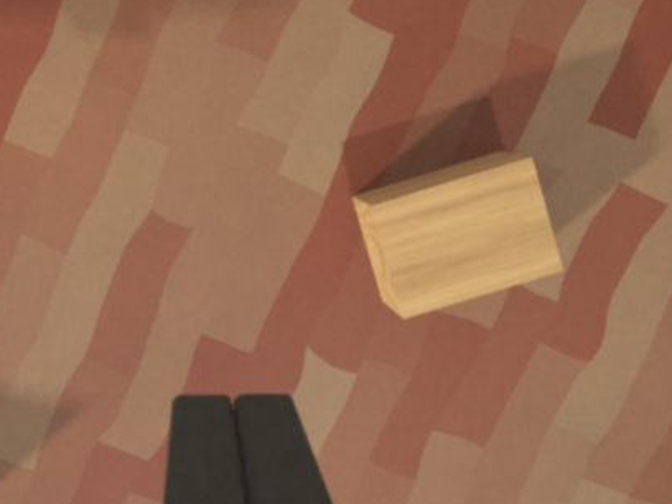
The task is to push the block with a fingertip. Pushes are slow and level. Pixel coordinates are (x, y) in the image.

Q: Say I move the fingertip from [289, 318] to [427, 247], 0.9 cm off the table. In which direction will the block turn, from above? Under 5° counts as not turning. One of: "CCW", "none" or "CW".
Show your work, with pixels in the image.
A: In the image, it goes mostly right.
The center of mass is at [453, 232].
The push's line passes through the center of mass.
Pushing right, through the center of mass, slides it with almost no turn.
Answer: none
